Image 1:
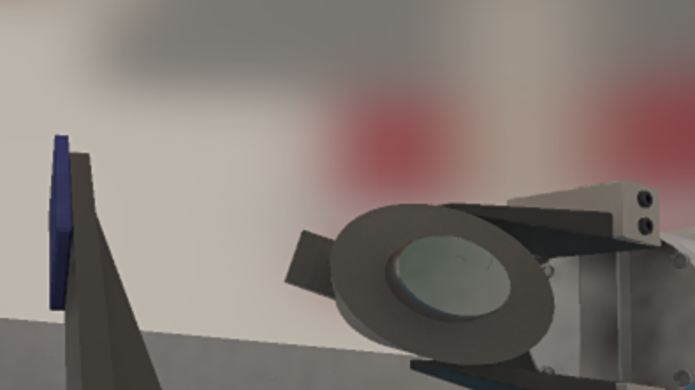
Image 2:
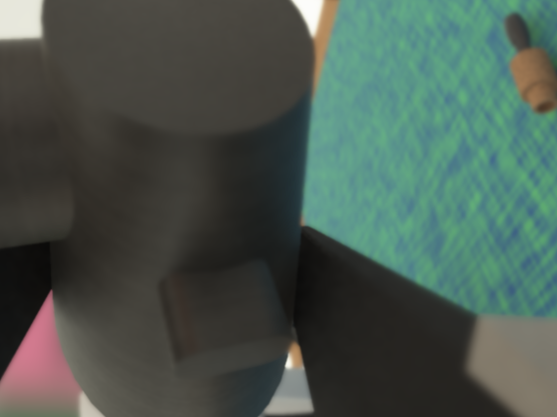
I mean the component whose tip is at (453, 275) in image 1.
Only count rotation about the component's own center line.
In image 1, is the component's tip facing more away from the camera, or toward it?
toward
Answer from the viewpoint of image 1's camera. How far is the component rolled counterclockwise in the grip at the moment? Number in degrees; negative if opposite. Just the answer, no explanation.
-16
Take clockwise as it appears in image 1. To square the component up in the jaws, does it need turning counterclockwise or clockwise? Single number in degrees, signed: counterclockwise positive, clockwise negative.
+16
